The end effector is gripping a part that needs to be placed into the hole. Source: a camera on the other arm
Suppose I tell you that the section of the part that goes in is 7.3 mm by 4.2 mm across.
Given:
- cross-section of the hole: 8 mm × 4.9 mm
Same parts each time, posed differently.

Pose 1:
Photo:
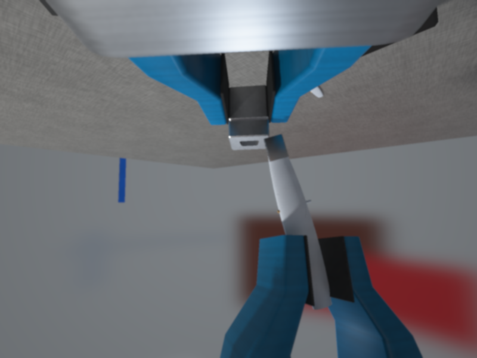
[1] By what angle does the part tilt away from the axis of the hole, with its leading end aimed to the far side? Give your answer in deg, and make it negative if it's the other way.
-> -11
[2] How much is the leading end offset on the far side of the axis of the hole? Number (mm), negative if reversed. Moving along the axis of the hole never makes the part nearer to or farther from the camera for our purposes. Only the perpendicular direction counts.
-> -6.3
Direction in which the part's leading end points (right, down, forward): [-0.26, -0.96, 0.11]

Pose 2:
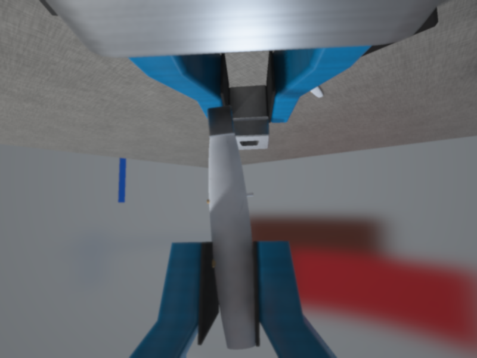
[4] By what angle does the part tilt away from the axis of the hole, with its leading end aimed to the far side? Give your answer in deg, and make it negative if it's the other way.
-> -3
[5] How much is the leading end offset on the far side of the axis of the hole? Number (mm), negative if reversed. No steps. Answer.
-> -24.6
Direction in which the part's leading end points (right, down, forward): [-0.10, -0.97, 0.23]

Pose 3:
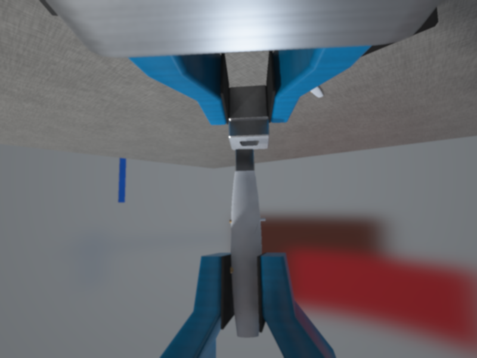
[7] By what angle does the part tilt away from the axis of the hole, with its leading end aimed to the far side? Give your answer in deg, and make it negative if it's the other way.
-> 0
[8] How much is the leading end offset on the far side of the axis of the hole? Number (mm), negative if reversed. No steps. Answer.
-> -3.0
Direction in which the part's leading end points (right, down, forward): [-0.01, -0.96, 0.28]

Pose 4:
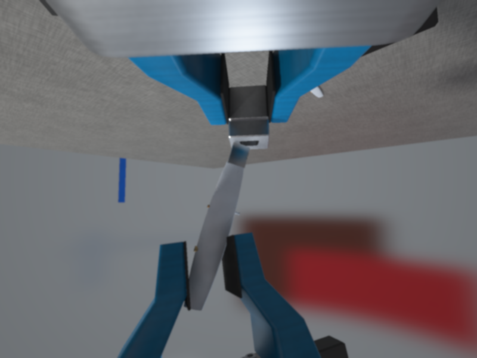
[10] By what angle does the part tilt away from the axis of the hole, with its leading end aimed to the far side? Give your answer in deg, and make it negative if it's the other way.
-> -3
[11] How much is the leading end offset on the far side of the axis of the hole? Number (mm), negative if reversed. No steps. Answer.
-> 0.0
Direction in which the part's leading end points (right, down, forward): [0.27, -0.94, 0.21]

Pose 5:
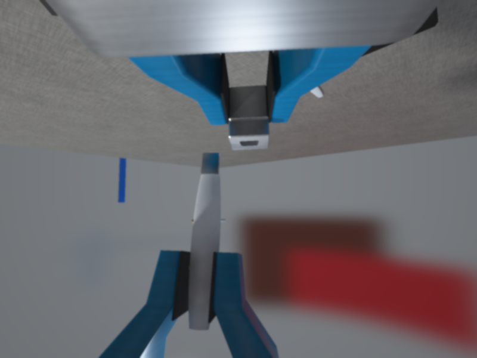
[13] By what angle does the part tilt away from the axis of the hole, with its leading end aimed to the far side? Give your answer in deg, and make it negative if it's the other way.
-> 0
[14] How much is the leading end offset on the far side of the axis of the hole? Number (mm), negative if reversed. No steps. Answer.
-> +2.4
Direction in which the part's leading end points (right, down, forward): [0.03, -0.96, 0.28]

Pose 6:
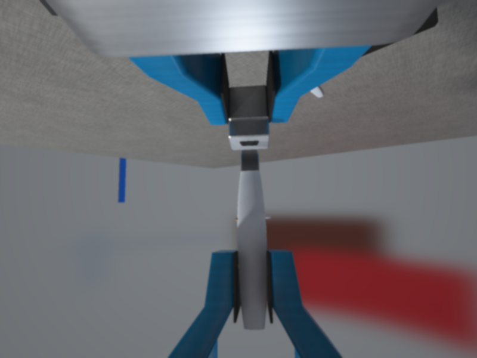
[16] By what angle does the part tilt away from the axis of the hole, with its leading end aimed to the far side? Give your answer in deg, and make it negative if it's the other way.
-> 0
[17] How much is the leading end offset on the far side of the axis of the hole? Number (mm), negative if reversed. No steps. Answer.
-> 0.0
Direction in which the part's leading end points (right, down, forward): [-0.01, -0.96, 0.28]

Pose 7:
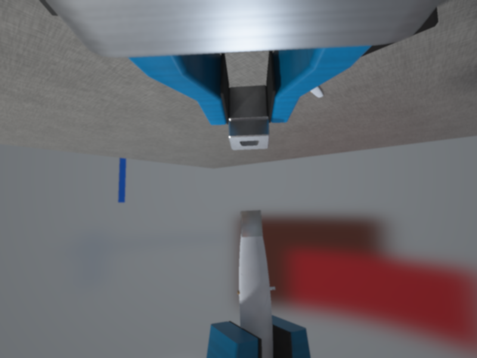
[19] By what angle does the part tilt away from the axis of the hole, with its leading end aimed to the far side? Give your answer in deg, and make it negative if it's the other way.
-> -8
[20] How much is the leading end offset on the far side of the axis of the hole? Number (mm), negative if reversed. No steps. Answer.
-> -3.9
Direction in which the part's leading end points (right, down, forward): [-0.05, -0.99, 0.15]

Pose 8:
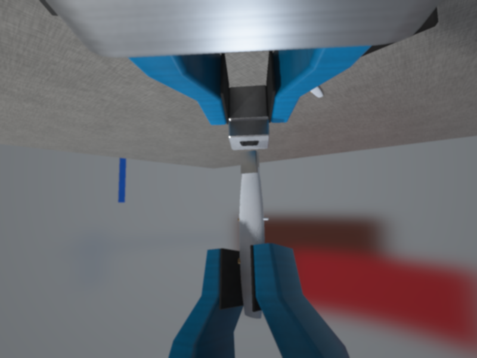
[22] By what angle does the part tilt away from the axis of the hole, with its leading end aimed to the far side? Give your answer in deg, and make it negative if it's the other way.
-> -10
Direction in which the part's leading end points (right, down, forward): [-0.01, -0.99, 0.12]
